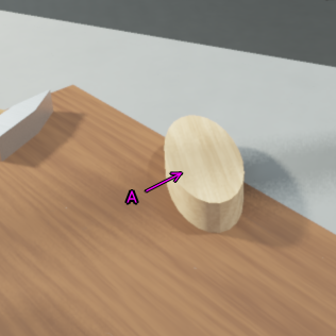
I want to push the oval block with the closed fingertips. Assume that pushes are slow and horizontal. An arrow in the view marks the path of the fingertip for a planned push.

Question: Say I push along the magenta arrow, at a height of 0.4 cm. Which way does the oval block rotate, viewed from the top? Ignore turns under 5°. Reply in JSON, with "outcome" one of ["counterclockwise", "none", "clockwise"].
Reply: {"outcome": "clockwise"}
